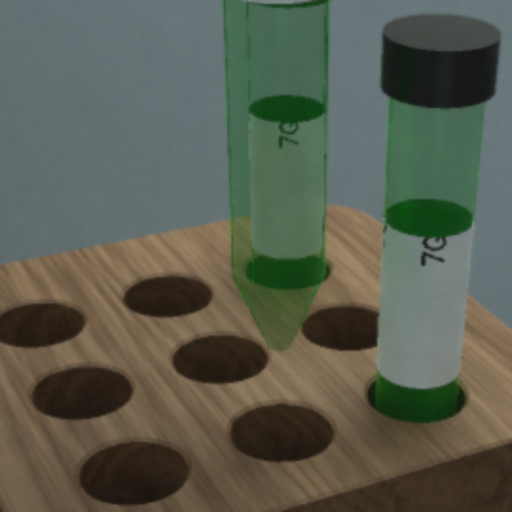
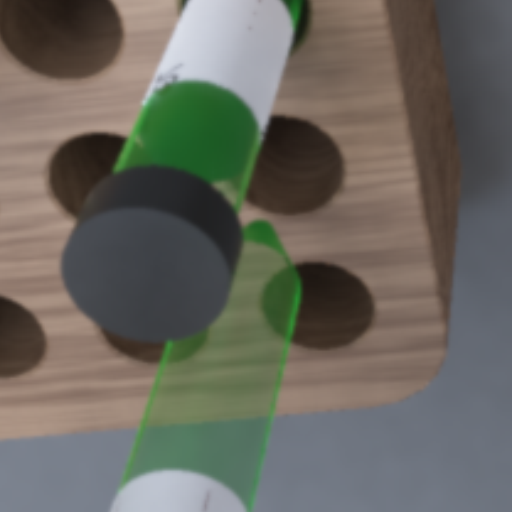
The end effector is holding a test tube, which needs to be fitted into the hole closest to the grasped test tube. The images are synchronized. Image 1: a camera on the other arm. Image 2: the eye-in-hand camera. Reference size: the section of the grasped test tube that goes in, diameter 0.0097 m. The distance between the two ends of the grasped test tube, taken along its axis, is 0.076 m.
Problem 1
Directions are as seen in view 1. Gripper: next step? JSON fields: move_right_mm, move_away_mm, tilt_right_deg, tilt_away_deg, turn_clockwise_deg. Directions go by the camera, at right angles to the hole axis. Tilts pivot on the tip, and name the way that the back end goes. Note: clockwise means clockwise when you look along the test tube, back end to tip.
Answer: {"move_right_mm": 0.2, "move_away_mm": -0.6, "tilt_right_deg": 0, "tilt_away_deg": 0, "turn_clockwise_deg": 0}
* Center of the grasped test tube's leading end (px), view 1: [279, 345]
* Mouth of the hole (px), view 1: [281, 429]
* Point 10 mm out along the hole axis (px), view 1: [281, 353]
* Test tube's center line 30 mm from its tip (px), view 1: [276, 69]
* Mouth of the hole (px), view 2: [283, 168]
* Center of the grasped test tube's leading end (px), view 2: [261, 229]
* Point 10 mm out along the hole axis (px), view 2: [268, 225]
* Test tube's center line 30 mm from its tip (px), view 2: [200, 450]
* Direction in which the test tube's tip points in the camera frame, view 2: [-0.01, -0.54, 0.84]
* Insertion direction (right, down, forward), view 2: [-0.02, -0.55, 0.84]
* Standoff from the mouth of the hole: 10.7 mm
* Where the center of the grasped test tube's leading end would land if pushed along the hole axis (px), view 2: [277, 168]
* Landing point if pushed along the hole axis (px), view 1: [279, 427]
